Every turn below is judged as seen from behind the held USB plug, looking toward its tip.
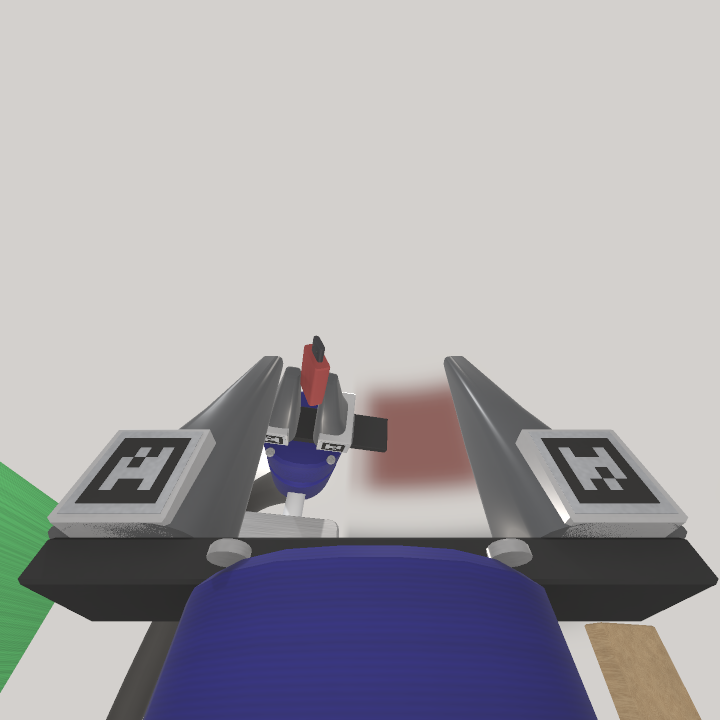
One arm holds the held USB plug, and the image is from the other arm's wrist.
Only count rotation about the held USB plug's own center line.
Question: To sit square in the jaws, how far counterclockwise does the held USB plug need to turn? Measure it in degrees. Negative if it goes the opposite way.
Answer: 27

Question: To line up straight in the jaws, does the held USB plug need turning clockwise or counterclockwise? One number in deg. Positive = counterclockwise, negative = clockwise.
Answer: 27
